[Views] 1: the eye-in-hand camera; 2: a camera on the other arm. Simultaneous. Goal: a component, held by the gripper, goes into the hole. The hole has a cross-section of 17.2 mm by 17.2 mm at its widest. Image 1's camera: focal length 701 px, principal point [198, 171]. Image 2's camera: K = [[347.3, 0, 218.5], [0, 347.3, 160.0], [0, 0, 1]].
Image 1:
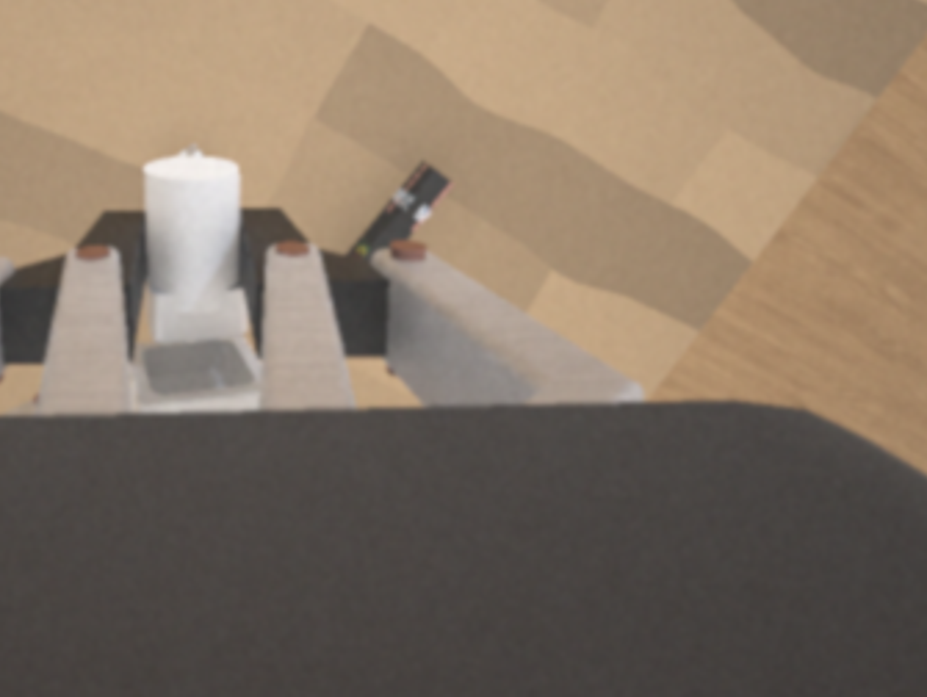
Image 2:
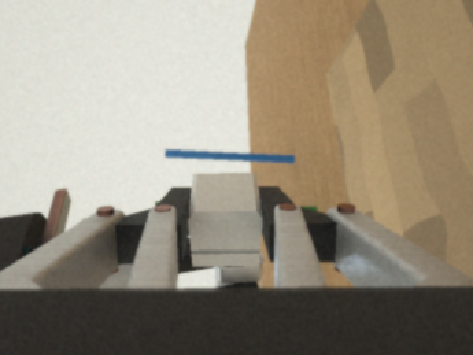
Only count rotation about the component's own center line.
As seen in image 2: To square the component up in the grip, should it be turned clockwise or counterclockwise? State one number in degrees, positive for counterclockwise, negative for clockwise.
8
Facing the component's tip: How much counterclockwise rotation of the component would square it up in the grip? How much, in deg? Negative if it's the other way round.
8
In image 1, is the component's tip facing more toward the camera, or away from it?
Away
